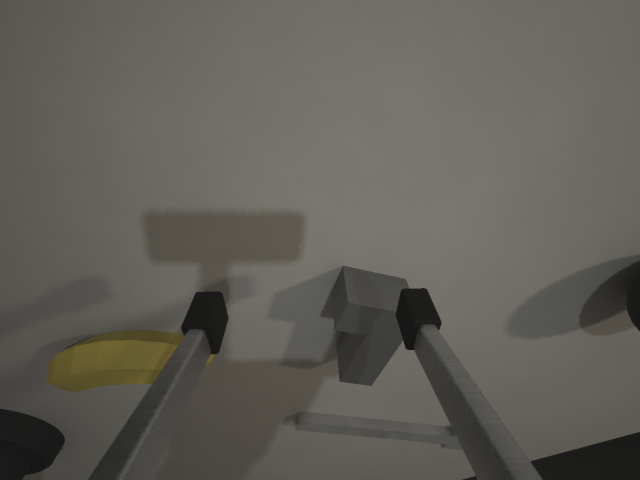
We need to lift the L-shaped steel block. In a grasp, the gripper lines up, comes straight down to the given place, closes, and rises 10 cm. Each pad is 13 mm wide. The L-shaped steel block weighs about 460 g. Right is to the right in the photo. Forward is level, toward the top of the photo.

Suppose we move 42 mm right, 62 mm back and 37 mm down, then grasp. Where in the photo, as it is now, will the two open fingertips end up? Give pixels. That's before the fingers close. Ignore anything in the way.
(326, 329) and (436, 327)

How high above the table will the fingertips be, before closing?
17 mm

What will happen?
It's held firmly, and lifts cleanly.

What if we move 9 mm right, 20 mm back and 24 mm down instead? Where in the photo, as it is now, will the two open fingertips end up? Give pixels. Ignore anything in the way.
(262, 298) and (398, 296)

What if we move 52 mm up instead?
(179, 460) and (445, 451)

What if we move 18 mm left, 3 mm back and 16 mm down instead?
(194, 284) and (348, 281)

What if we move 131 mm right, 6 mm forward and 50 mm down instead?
(495, 221) and (621, 219)

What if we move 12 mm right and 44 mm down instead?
(267, 240) and (399, 238)
